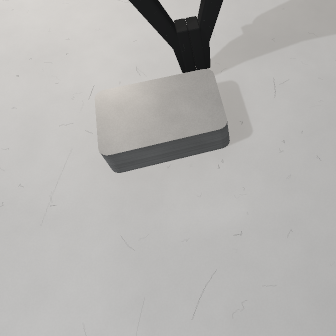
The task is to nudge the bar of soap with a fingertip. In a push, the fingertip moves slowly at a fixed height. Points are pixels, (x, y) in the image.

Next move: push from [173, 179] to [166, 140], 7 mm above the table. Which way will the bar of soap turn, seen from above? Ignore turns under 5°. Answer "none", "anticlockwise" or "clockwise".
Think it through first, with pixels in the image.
In the image, it goes mostly up.
The center of mass is at [163, 119].
The push's line passes through the center of mass.
Pushing up, through the center of mass, slides it with almost no turn.
Answer: none
